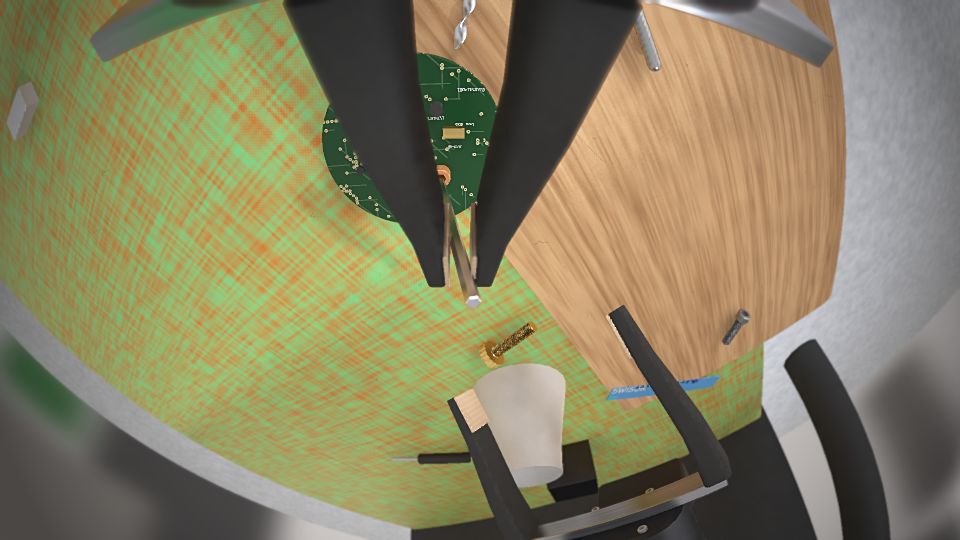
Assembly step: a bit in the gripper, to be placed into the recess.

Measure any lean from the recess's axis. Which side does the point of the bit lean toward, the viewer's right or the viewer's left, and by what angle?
The viewer's left, 9°
